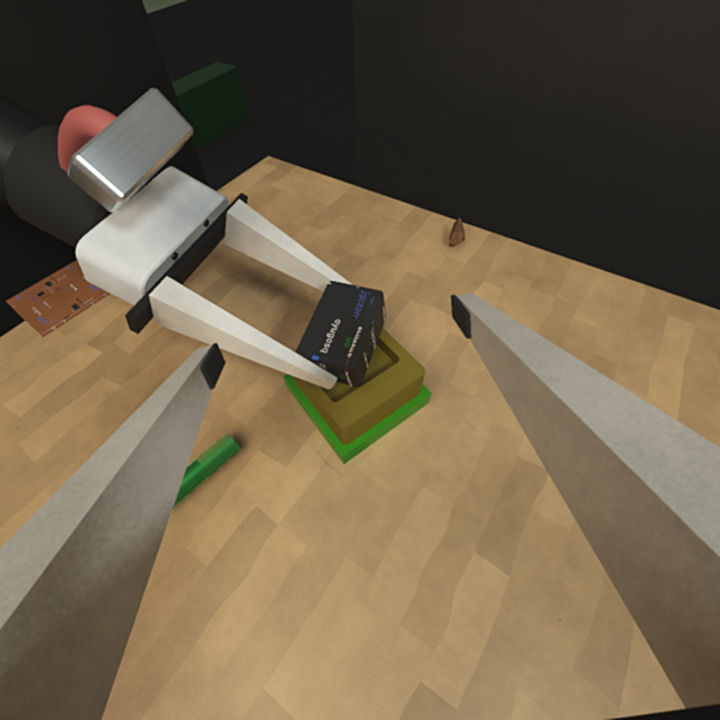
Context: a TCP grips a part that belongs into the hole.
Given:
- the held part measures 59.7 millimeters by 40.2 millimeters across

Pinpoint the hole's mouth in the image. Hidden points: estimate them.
(351, 362)
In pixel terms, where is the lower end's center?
(347, 343)
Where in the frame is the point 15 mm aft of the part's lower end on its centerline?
(344, 332)
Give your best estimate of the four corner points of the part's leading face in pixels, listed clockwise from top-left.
(336, 303), (387, 315), (359, 388), (305, 372)
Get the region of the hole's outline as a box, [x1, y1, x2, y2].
[302, 325, 401, 404]
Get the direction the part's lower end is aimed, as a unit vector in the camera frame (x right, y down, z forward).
[0.14, 0.46, 0.88]
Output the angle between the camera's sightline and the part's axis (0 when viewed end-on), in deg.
31
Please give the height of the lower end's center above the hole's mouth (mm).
19
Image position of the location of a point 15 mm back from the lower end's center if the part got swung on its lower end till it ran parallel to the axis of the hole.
(346, 330)
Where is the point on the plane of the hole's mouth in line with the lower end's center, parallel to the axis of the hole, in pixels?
(348, 358)
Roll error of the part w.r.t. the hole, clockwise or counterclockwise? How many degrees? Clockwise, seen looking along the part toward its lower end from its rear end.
33° counterclockwise
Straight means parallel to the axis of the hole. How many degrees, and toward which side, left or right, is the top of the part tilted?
7 degrees, left
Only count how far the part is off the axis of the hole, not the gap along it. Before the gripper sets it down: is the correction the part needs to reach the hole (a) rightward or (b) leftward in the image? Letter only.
a
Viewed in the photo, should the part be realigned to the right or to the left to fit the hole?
Right
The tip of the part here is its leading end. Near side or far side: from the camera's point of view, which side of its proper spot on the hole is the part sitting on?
Far side
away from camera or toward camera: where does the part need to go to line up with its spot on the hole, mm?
toward camera, 4 mm
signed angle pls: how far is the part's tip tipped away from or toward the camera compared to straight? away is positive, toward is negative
+7°
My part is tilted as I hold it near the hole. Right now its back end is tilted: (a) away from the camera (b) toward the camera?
b
